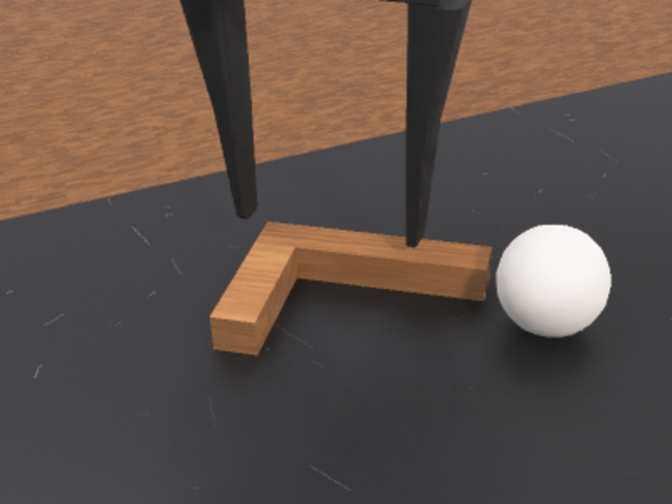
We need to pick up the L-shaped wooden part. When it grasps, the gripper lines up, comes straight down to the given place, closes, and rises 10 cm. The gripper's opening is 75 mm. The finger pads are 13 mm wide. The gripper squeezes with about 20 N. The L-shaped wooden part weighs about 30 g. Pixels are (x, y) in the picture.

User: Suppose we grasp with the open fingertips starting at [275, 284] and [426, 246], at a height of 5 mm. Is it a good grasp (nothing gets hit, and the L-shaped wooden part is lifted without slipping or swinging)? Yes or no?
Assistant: No
